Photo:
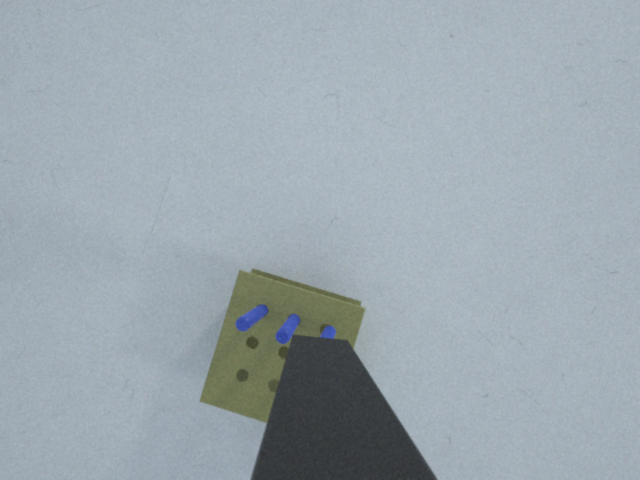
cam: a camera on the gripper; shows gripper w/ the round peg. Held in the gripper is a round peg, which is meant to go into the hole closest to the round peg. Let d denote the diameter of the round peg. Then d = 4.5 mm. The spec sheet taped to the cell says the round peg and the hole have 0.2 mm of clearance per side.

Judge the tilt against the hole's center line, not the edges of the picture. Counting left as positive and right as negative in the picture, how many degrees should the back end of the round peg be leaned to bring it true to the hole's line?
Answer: -7.1°

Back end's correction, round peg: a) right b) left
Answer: a

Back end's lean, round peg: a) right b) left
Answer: b

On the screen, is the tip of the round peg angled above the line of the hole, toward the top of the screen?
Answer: Yes

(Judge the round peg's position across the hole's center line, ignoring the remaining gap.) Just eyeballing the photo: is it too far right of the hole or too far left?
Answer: It's too far right.

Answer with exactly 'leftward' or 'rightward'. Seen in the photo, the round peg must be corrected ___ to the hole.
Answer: leftward

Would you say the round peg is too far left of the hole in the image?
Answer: No
